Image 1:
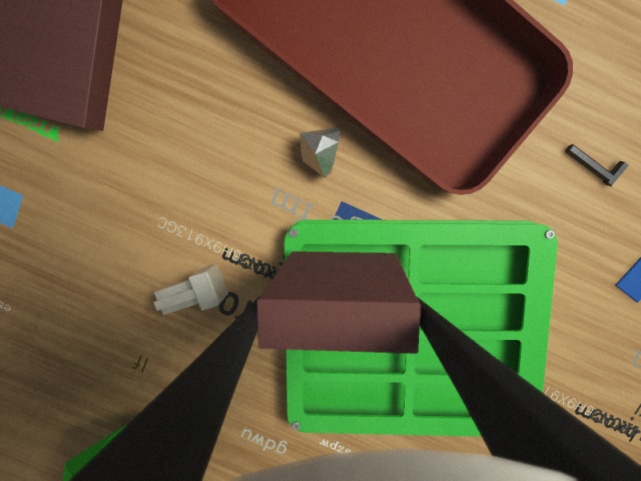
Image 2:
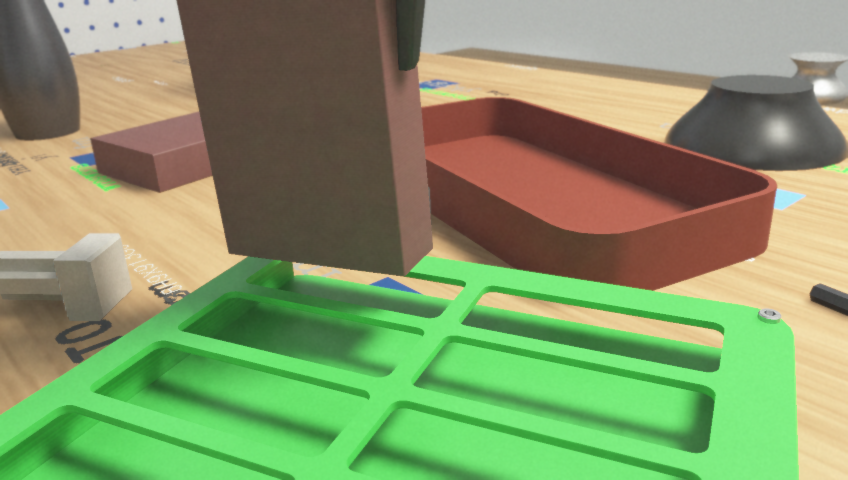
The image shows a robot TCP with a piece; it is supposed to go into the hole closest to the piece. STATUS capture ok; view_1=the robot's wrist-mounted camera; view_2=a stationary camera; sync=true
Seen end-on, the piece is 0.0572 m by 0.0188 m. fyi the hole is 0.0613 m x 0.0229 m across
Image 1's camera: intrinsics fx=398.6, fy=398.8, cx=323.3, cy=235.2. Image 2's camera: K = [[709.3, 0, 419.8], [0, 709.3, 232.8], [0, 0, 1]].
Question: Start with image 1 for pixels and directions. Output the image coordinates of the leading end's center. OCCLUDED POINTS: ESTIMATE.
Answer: (343, 268)
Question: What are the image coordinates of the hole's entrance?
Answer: (355, 264)
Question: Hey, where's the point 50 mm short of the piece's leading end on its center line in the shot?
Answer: (340, 299)
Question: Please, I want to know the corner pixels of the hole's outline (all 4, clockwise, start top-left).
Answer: (301, 243), (410, 244), (408, 284), (301, 283)
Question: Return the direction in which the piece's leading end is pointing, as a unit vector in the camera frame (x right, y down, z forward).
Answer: [0.07, -0.18, 0.98]
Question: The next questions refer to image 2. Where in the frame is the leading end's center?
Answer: (328, 250)
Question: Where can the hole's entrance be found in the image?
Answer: (353, 281)
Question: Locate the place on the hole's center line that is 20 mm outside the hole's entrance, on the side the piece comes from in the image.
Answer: (348, 216)
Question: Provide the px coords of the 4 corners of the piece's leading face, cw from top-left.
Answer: (227, 254), (266, 229), (434, 247), (404, 277)
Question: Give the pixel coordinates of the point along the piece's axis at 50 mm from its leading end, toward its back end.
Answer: (302, 72)
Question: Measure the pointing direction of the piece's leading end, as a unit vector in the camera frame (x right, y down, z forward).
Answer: [0.08, 0.92, 0.38]
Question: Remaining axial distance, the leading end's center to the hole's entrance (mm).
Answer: 9 mm
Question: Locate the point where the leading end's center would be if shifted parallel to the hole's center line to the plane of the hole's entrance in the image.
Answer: (331, 278)
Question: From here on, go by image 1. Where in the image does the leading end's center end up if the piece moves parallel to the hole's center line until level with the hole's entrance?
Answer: (342, 264)
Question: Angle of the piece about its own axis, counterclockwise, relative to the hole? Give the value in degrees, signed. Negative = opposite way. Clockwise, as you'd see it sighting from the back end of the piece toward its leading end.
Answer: 0
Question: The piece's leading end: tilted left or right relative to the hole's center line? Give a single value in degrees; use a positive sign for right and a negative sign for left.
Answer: 2
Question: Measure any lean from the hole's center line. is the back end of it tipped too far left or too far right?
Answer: left
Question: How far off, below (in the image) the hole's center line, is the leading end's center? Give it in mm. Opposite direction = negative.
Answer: 1
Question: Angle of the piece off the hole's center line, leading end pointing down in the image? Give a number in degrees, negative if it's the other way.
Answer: -1
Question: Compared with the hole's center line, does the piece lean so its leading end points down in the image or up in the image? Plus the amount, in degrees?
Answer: Up, 1°
